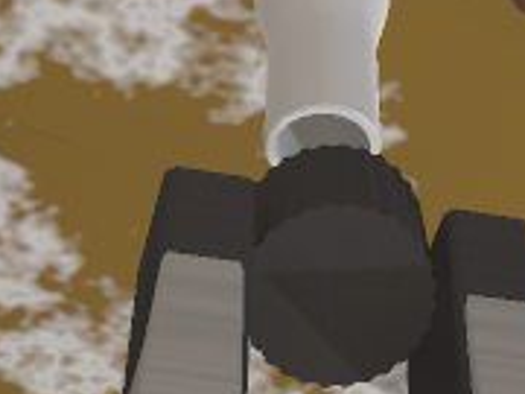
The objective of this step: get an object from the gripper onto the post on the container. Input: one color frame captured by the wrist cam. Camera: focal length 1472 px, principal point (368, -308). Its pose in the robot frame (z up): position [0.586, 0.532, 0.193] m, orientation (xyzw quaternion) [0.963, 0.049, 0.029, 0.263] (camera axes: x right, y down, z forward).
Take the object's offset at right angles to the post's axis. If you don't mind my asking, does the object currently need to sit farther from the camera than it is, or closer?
farther

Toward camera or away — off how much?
4.1 mm toward the camera.

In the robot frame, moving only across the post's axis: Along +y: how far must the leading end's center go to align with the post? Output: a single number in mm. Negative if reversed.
-4.2

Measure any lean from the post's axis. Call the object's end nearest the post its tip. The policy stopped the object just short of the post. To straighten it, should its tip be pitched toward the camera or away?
Its tip should be pitched toward the camera.
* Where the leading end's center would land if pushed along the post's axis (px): (331, 120)

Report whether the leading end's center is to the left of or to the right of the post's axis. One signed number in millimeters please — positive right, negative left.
1.0

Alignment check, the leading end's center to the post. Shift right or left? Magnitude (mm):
Left, 1.0 mm
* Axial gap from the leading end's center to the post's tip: 14.1 mm

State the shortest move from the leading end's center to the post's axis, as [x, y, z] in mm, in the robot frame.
[-0.6, -4.2, 0.0]

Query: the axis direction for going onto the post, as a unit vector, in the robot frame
[0.00, 0.00, -1.00]
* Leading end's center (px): (332, 229)
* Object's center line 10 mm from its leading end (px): (336, 285)
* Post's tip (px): (322, 147)
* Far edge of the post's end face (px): (322, 188)

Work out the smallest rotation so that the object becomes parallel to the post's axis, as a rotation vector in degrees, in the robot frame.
[22, 0, 0]
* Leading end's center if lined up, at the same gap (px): (322, 257)
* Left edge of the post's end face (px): (263, 148)

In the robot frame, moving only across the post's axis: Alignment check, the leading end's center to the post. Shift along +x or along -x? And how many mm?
-x, 0.6 mm
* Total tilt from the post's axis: 22°
